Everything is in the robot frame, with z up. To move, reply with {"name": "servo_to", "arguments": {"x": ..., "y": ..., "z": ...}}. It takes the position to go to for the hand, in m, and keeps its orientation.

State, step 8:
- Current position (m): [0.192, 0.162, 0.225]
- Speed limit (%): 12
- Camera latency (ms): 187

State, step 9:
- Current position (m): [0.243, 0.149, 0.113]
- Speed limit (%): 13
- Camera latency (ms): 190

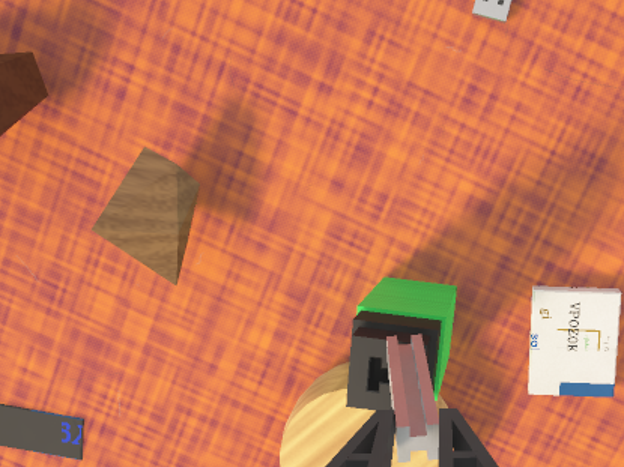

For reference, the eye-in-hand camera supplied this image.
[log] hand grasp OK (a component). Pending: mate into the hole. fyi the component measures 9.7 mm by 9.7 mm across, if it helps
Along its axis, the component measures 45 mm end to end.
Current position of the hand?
[0.243, 0.149, 0.113]

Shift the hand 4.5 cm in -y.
{"name": "servo_to", "arguments": {"x": 0.243, "y": 0.104, "z": 0.113}}

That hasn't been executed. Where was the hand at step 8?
[0.192, 0.162, 0.225]
